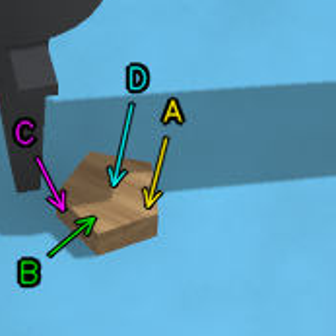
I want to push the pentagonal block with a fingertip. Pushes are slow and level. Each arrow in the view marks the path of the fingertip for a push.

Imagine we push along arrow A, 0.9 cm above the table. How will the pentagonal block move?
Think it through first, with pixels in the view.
The push goes from [166, 138] to [148, 206].
In the view, it goes mostly down.
The center of mass is at [110, 201].
The push's line passes right of the center of mass.
Pushing down, right of the center of mass, turns it clockwise.
Answer: It slides, and turns clockwise by about 35° (seen from above).
